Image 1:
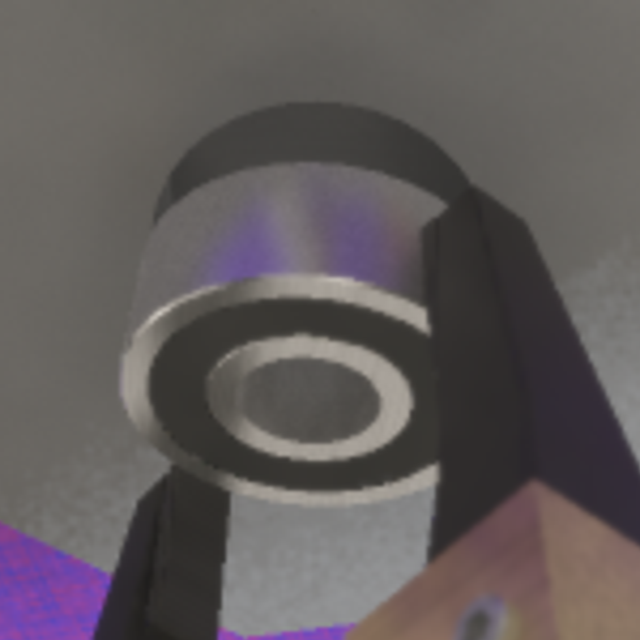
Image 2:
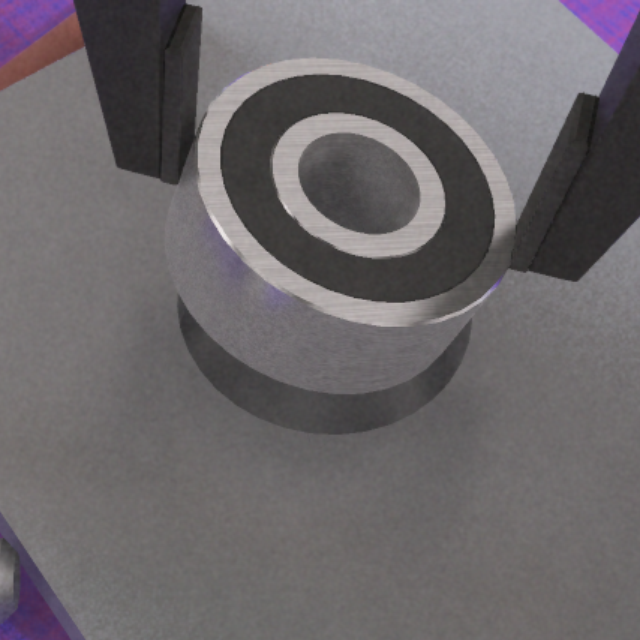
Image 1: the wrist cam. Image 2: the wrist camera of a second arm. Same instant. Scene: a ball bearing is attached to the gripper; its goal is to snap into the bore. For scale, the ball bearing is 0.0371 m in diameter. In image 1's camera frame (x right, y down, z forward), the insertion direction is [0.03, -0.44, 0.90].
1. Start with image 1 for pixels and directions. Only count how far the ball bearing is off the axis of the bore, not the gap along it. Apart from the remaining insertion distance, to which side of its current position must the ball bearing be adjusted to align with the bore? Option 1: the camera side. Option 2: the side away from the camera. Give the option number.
2
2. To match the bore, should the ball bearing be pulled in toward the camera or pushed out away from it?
Pushed out
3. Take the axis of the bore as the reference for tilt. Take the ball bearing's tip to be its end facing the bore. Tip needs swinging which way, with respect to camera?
Away from the camera.
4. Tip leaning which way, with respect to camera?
Toward the camera.
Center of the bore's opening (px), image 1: (319, 246)
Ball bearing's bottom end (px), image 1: (318, 287)
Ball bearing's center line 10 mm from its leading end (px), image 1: (311, 366)
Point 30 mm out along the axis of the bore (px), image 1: (305, 438)
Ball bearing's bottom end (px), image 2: (315, 259)
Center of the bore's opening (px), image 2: (323, 301)
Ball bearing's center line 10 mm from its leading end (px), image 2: (346, 206)
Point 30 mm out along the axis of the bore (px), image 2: (361, 150)
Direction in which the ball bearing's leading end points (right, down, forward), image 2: [-0.20, 0.46, 0.87]
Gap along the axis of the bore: 10.5 mm
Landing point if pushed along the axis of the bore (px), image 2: (305, 305)
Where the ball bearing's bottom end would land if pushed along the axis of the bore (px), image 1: (322, 228)
